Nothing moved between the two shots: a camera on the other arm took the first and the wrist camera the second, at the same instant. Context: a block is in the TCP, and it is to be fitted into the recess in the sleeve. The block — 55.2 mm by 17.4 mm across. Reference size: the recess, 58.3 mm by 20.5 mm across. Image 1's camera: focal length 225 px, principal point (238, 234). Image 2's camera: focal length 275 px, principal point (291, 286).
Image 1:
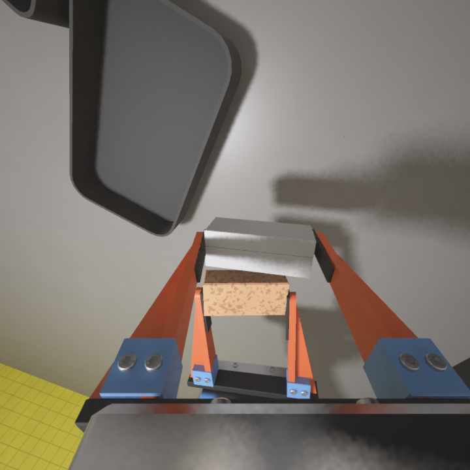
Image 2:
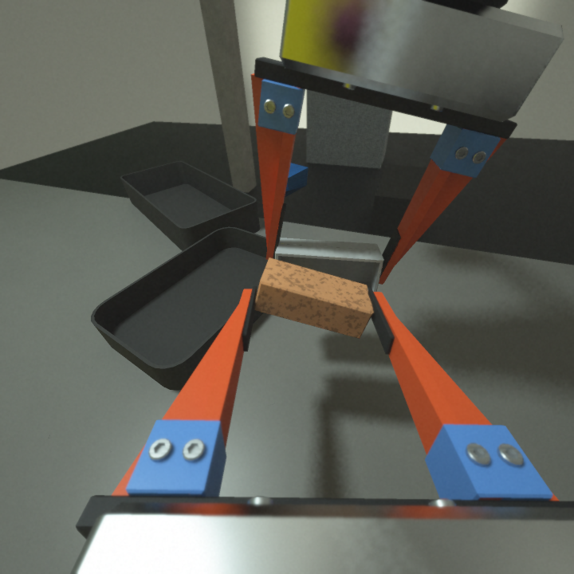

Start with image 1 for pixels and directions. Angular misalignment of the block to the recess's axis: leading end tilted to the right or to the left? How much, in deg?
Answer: 0 degrees

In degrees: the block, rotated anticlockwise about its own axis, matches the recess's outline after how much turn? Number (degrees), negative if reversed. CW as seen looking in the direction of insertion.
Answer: 13

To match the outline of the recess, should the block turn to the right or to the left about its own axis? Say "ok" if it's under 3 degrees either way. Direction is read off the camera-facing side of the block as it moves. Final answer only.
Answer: left

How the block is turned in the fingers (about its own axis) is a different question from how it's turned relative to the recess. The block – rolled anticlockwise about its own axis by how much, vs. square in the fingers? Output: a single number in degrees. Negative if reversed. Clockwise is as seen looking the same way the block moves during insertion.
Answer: -13
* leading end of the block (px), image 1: (245, 276)
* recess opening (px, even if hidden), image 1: (257, 262)
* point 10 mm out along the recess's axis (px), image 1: (256, 275)
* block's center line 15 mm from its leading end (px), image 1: (244, 294)
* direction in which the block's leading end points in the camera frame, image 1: [0.03, -0.92, -0.40]
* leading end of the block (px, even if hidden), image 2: (313, 283)
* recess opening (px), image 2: (326, 274)
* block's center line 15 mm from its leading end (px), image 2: (312, 298)
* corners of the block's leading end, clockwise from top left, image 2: (270, 258), (364, 285), (353, 307), (264, 282)
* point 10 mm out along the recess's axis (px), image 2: (326, 283)
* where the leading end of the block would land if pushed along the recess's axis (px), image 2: (314, 273)
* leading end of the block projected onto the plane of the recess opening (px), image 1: (246, 260)

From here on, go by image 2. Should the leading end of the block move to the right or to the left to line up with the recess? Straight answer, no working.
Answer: right

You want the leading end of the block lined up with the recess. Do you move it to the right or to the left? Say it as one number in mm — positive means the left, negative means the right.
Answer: -7.4
